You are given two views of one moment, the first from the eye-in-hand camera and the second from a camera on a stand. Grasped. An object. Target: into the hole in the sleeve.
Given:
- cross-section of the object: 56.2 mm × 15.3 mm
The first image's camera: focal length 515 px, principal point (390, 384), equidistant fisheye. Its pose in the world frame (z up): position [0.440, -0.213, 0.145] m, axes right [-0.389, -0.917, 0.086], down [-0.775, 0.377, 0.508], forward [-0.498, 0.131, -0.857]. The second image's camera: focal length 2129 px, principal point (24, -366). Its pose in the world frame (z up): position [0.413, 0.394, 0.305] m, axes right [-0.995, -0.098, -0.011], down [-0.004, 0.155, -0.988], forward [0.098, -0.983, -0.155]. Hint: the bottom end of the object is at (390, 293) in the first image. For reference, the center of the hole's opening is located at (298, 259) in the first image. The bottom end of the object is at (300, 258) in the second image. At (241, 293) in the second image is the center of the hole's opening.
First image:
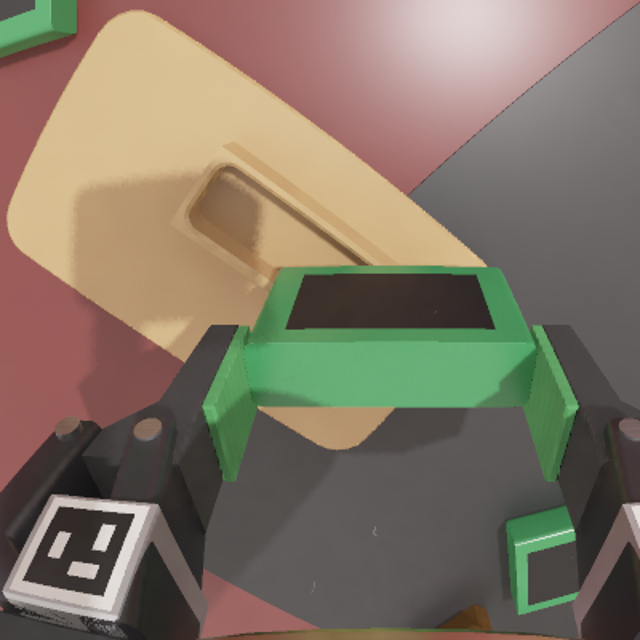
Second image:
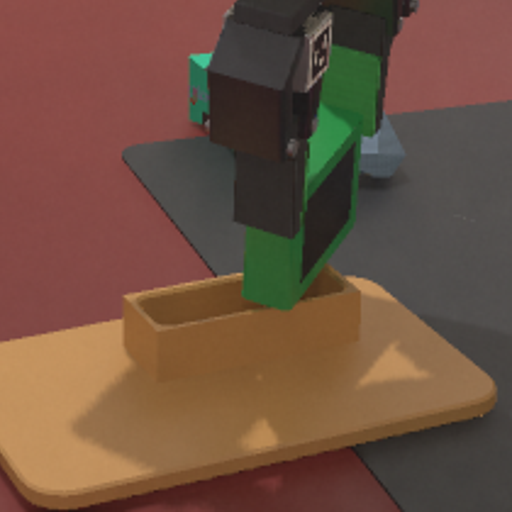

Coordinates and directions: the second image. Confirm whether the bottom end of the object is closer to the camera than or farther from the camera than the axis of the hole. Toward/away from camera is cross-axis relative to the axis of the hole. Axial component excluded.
farther
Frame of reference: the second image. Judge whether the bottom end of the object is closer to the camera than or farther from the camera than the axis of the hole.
farther
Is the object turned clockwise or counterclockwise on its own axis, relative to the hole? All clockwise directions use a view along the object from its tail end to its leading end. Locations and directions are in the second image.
counterclockwise
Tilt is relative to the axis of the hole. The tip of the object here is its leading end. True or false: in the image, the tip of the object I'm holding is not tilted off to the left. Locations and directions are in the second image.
False
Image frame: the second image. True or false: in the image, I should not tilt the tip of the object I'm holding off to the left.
True
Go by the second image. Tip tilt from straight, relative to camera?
6° away from the camera.
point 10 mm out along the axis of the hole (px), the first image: (295, 271)
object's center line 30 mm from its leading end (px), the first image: (390, 358)
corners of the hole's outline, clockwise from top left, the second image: (134, 297), (317, 262), (348, 288), (161, 326)
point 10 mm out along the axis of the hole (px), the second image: (242, 260)
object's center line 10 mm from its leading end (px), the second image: (302, 228)
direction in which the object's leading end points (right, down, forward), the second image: [-0.03, 0.96, 0.27]
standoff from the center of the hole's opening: 3 mm
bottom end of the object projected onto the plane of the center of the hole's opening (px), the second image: (300, 268)
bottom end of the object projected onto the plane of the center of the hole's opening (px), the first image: (389, 289)
